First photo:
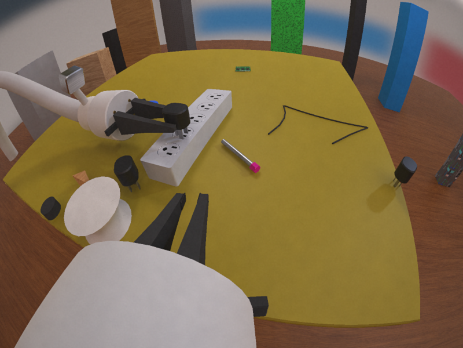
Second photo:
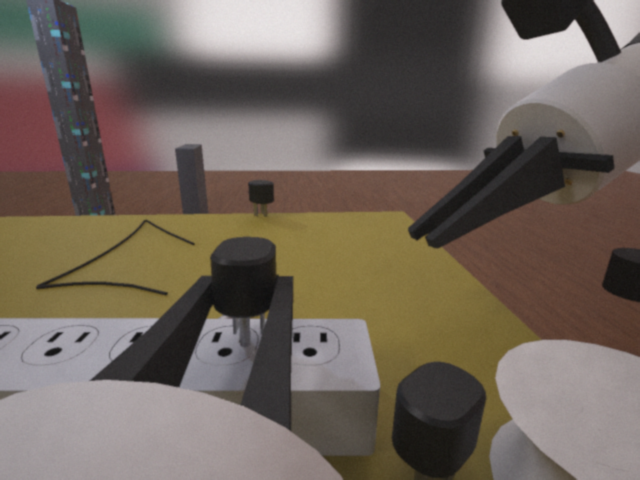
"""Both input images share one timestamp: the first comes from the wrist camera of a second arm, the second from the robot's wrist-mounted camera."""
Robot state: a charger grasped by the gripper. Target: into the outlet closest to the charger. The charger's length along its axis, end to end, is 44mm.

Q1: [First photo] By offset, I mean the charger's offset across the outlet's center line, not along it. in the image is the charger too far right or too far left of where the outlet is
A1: too far left
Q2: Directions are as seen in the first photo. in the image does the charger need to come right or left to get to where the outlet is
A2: right
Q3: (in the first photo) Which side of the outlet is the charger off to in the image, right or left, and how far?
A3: Left, 4 mm
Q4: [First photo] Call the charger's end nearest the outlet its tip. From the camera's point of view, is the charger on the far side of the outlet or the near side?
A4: The near side
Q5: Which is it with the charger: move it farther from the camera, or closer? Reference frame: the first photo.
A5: Move it farther from the camera, 8 mm.
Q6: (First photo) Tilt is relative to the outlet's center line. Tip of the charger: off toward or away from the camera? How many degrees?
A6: Away, 2°
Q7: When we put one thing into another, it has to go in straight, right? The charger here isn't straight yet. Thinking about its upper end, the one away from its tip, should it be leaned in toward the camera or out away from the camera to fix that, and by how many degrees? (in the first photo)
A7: Out away from the camera, 2 degrees.
